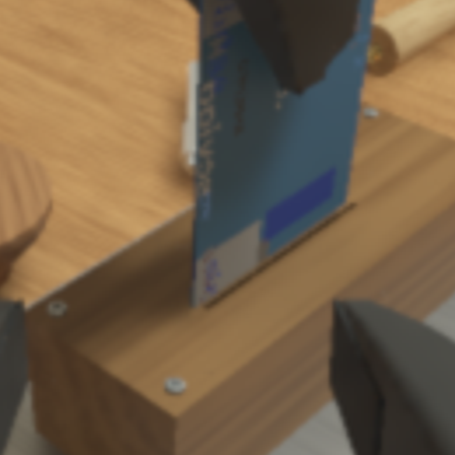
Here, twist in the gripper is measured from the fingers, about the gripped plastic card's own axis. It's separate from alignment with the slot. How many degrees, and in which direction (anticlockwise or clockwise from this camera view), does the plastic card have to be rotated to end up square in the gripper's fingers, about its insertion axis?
5°, clockwise
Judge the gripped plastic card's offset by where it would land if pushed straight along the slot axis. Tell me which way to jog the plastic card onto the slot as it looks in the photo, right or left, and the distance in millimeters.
Right, 2.5 millimeters
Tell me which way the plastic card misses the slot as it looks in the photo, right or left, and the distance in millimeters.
Left, 2.5 millimeters
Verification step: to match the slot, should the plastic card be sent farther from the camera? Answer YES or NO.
YES
